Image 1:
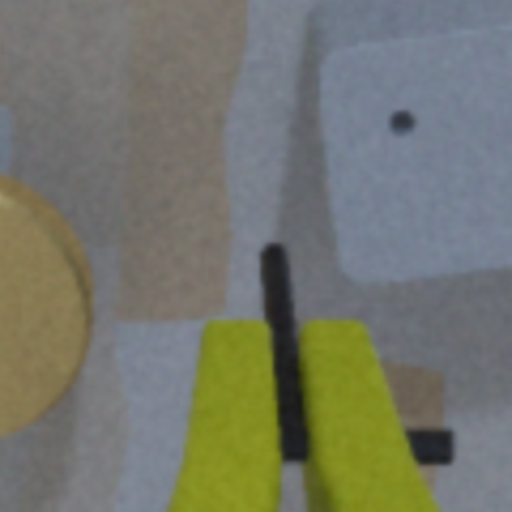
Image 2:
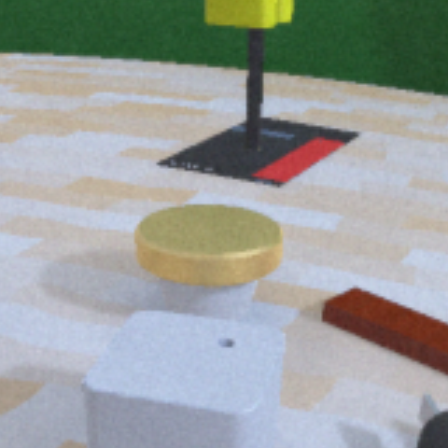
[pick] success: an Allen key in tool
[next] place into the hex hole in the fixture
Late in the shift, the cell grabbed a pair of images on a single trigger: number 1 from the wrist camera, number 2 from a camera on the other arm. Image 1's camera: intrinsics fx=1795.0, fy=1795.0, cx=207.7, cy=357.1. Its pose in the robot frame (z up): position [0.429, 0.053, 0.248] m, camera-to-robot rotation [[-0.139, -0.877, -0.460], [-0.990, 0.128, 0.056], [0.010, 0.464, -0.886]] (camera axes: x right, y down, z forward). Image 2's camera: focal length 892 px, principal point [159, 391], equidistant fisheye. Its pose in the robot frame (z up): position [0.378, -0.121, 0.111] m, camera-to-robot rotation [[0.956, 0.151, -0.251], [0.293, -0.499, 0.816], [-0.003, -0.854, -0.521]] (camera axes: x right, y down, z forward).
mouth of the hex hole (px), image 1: [401, 124]
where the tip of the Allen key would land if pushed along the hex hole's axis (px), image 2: [246, 305]
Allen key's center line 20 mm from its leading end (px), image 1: [281, 333]
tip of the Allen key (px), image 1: [273, 254]
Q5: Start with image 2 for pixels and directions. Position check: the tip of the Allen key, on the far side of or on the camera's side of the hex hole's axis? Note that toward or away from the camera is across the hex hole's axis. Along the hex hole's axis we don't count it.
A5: far side
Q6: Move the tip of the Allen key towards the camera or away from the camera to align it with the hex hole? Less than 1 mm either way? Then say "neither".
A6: towards
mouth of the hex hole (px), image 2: [225, 342]
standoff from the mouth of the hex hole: 36 mm
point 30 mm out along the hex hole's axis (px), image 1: [429, 213]
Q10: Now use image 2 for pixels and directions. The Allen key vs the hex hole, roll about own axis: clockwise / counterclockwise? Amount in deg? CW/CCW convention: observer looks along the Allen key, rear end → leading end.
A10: Hard to tell from this view: probably between 38° clockwise and 2° counterclockwise. A closer look or another angle would help.
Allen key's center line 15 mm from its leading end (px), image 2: [255, 77]
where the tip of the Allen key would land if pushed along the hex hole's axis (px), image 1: [262, 140]
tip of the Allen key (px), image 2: [252, 148]
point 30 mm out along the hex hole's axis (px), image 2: [230, 204]
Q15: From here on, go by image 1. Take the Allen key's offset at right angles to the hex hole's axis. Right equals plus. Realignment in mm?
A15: 18 mm
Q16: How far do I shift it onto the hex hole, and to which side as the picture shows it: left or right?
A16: 18 mm to the right
